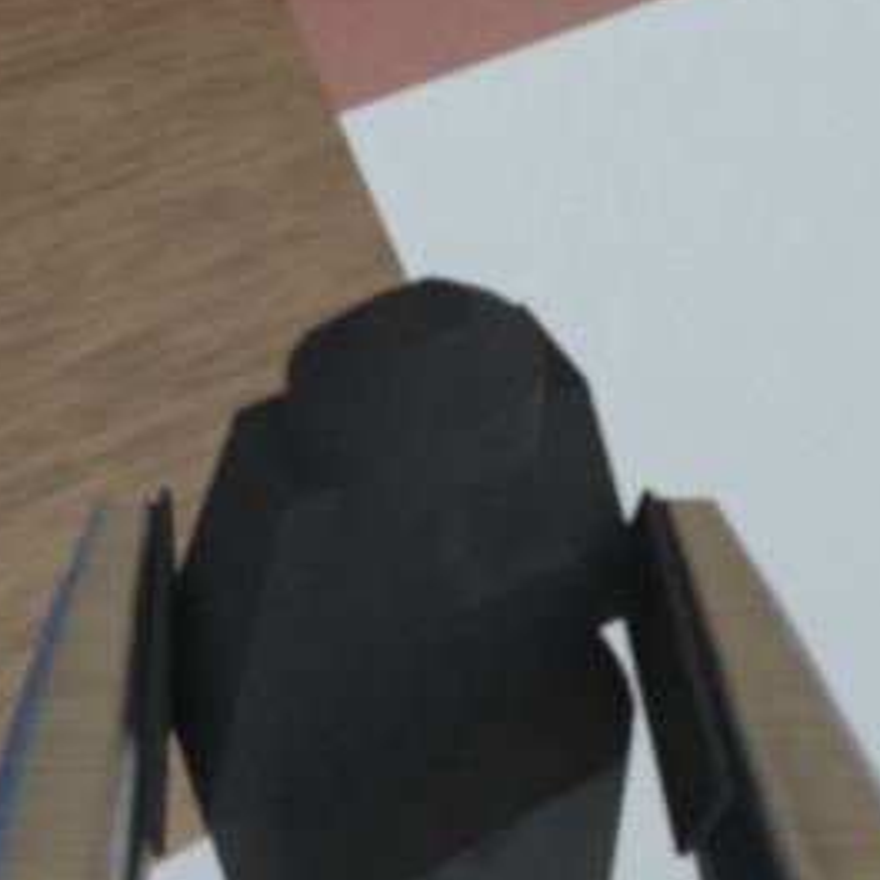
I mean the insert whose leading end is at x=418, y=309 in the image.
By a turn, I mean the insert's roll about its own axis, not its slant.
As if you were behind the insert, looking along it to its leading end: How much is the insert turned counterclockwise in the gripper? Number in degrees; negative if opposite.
-23
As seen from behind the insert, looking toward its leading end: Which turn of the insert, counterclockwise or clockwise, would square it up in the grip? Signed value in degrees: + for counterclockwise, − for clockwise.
+23
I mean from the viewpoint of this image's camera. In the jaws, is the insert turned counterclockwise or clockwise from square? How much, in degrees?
Counterclockwise, 23°
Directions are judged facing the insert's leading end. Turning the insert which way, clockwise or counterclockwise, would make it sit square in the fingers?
Clockwise
